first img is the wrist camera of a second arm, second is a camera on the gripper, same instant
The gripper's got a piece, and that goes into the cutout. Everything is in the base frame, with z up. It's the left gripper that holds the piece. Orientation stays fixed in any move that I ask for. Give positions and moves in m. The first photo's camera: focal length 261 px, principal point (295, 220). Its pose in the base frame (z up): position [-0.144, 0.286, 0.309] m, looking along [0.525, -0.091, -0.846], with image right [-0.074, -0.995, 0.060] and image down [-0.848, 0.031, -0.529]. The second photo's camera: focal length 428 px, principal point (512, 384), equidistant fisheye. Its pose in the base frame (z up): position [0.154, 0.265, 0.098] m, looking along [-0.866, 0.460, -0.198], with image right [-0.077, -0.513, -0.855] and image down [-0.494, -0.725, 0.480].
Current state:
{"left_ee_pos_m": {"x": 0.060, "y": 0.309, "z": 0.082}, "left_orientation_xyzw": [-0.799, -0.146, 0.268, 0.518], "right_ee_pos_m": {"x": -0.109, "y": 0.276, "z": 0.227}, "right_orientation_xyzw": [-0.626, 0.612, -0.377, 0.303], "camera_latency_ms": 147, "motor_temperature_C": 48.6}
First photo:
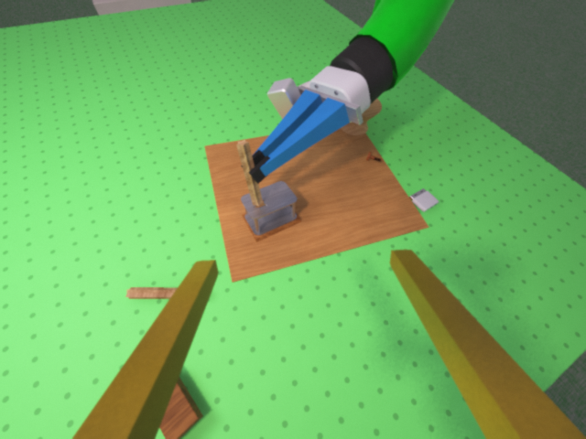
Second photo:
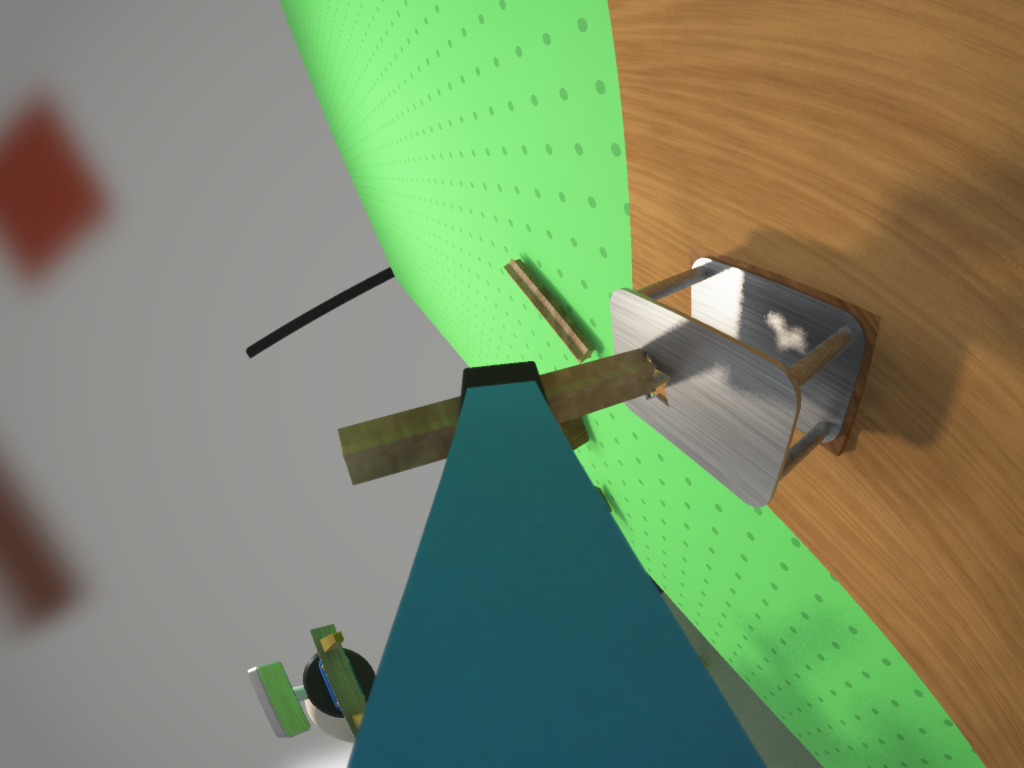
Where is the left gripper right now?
{"x": 0.060, "y": 0.309, "z": 0.082}

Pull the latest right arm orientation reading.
[-0.626, 0.612, -0.377, 0.303]
